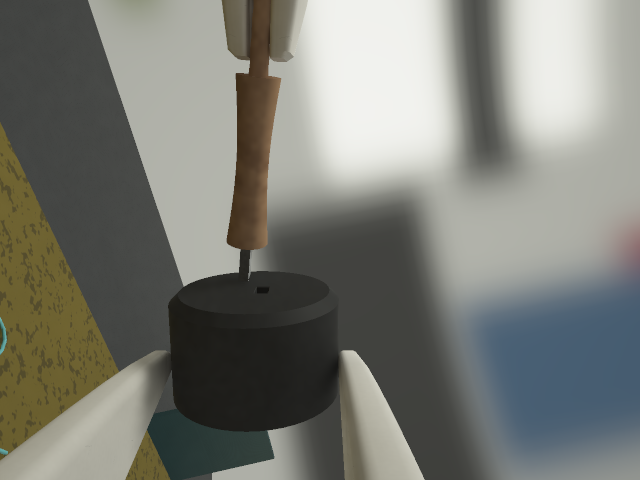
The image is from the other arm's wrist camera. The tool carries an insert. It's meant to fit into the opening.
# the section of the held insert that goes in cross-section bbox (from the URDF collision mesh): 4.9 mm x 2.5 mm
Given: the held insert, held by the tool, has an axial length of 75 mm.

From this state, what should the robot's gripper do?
Tilt the insert's rear end 5.2° left and 9.9° away from the camera, pivoting on its tip. Shift the insert 4.2 mm right and 9.7 mm towards the camera. Then push it straight in.

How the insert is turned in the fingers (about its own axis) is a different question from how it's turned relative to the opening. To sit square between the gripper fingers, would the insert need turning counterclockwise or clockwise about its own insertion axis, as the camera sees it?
Clockwise

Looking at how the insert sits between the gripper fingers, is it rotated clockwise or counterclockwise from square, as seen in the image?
Counterclockwise

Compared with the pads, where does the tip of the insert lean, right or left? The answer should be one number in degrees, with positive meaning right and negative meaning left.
-3.8
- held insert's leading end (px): (244, 277)
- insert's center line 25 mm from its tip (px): (251, 183)
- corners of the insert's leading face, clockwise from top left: (241, 272), (250, 273), (248, 281), (238, 280)
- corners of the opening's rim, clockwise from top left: (256, 286), (269, 286), (267, 293), (254, 293)
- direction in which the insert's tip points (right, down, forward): [-0.11, 0.93, 0.34]
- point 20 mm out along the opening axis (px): (260, 207)
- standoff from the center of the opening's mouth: 0.7 mm
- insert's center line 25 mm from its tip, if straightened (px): (241, 179)
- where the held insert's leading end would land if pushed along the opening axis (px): (244, 279)
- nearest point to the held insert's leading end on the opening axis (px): (261, 287)
